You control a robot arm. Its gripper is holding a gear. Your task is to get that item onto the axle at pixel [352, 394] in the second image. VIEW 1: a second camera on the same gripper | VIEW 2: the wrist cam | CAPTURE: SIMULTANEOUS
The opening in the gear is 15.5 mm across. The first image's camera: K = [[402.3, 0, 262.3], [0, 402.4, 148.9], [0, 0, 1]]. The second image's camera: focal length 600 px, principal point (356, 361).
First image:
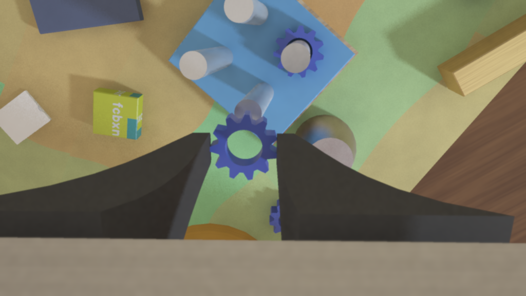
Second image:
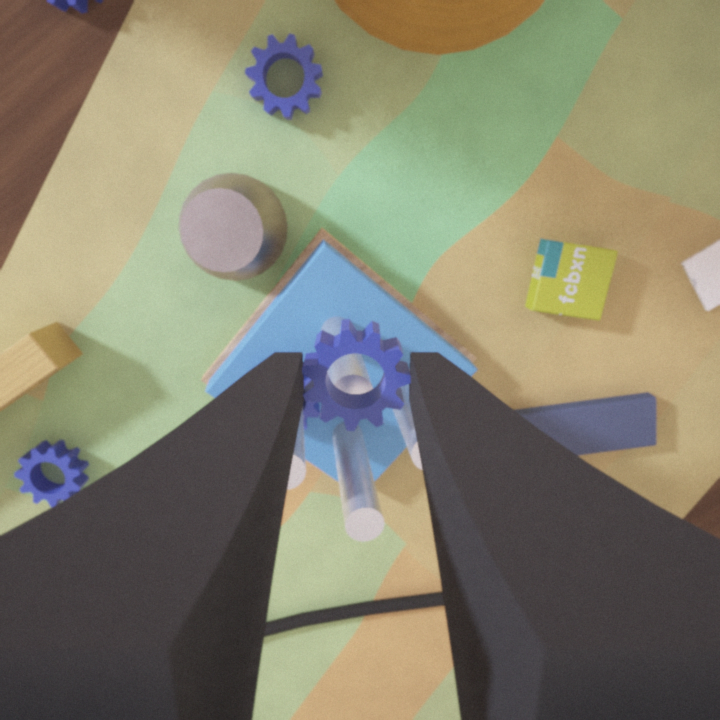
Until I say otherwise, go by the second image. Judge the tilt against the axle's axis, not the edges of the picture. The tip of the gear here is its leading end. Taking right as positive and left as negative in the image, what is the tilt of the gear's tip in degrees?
6°
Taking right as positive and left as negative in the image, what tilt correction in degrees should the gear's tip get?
-6°
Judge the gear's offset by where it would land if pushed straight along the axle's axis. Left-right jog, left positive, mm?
2.8 mm
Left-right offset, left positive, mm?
-2.8 mm
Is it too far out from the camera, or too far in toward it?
Too far in toward the camera, 10.9 mm.
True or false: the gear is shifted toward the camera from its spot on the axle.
True
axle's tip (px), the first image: (248, 113)
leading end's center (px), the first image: (245, 142)
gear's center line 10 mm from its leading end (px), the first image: (243, 148)
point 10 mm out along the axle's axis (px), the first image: (244, 117)
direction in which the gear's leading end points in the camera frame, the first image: [0.01, -0.27, 0.96]
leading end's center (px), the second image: (355, 368)
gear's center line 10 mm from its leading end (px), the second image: (355, 381)
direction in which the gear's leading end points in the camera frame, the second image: [0.00, -0.34, 0.94]
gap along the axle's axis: 8.1 mm
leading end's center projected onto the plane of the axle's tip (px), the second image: (352, 358)
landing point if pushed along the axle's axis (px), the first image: (247, 137)
